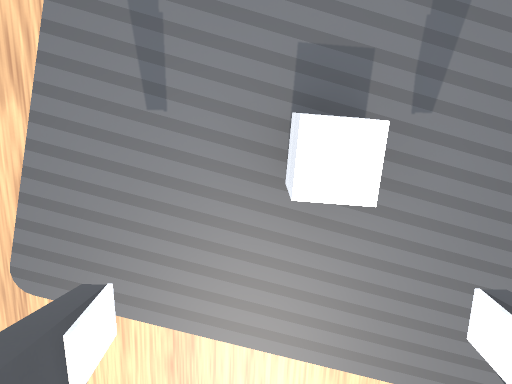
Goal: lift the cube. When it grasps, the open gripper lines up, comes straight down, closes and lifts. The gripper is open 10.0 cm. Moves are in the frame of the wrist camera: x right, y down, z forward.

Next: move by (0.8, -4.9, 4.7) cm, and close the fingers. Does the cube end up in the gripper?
Yes

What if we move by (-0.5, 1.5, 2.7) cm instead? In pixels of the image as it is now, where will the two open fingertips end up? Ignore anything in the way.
(131, 327) and (412, 331)
